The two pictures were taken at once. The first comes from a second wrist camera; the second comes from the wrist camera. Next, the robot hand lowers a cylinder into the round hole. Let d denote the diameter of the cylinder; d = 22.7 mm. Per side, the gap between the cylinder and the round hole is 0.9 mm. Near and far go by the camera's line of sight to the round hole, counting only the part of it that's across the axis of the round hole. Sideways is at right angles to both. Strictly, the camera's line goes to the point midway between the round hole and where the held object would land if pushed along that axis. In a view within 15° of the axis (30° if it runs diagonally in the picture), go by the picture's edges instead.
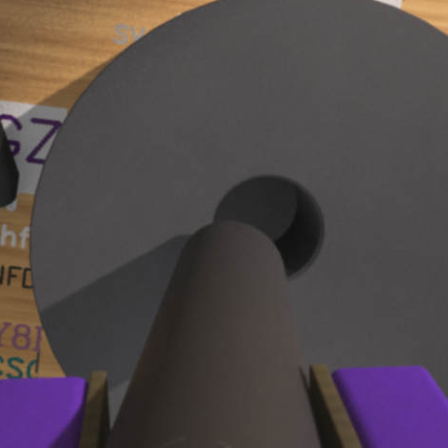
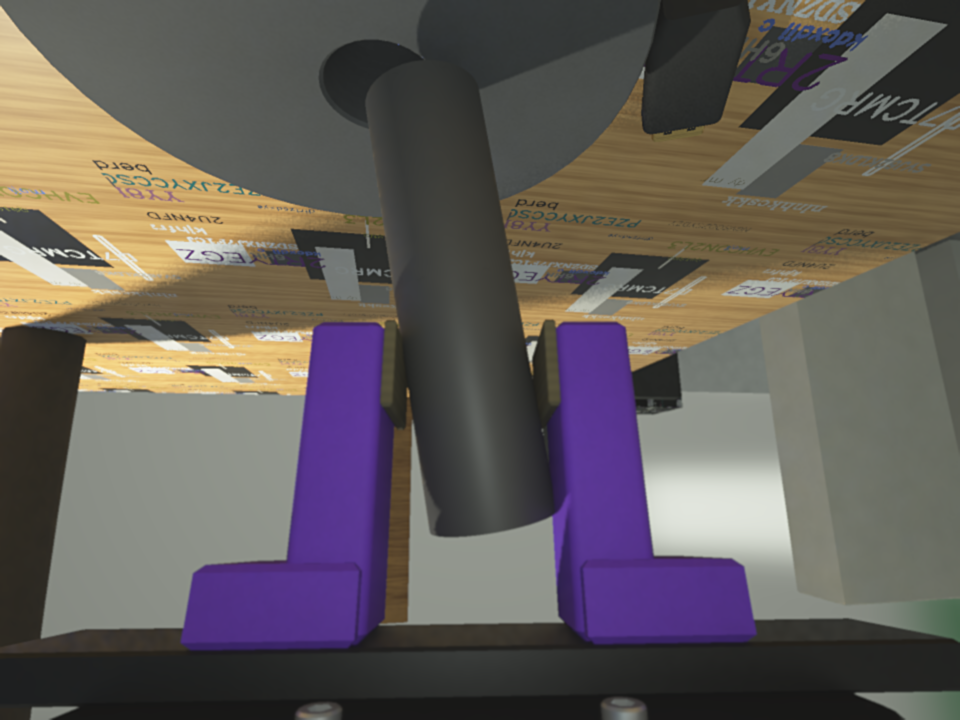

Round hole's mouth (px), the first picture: (266, 230)
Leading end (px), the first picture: (230, 273)
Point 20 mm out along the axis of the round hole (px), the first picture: (287, 267)
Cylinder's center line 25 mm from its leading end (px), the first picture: (225, 325)
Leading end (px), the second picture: (423, 102)
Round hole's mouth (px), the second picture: (382, 91)
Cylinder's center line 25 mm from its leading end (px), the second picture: (443, 220)
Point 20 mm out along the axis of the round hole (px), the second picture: (379, 174)
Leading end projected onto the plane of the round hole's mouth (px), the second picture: (424, 68)
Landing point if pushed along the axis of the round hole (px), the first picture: (225, 258)

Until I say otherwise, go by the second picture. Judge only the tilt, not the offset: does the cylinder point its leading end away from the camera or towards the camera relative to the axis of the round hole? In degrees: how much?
3.3° towards

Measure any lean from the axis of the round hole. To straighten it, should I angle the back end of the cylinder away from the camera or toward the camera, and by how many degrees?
Toward the camera, 3.3 degrees

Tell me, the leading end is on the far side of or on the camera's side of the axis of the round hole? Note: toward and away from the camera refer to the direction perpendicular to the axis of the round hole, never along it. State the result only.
Camera's side

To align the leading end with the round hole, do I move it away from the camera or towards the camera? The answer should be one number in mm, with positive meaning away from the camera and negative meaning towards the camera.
8

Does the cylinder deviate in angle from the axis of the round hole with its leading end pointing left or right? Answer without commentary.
Left

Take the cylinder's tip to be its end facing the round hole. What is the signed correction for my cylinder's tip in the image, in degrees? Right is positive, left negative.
9.9°

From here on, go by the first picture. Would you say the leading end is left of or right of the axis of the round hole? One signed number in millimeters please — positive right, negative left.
-11

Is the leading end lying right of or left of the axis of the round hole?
Left
